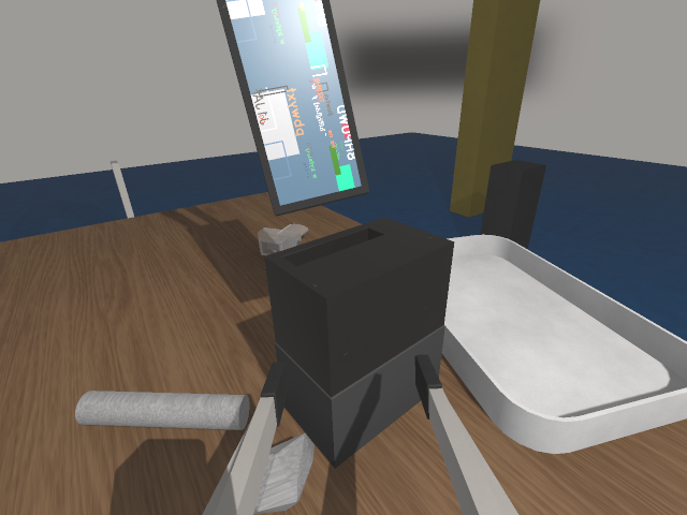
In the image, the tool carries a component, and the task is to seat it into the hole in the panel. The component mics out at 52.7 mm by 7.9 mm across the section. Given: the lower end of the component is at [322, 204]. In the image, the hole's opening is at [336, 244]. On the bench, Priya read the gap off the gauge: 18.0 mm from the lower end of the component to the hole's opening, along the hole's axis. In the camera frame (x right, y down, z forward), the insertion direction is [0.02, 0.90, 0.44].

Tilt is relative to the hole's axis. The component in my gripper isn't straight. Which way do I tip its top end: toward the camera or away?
Toward the camera.
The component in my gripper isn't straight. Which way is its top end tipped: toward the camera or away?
Away from the camera.
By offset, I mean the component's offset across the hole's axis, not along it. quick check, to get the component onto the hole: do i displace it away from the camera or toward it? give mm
toward the camera, 14 mm
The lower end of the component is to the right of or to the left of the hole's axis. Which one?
Left
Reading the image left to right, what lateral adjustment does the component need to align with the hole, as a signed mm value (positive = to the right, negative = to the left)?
+7 mm
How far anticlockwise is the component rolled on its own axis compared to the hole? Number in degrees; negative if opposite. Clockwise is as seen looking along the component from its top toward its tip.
-24
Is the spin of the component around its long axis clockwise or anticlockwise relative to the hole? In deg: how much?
24 degrees clockwise
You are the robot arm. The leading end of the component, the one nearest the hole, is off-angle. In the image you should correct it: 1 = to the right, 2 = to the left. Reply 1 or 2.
2
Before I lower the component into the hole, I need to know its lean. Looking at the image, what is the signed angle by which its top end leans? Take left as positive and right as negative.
11°
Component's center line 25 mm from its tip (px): [311, 158]
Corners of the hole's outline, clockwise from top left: [282, 256], [368, 227], [384, 234], [296, 266]
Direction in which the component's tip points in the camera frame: [0.22, 0.95, 0.21]
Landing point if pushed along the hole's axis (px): [324, 235]
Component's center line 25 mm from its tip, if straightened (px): [320, 157]
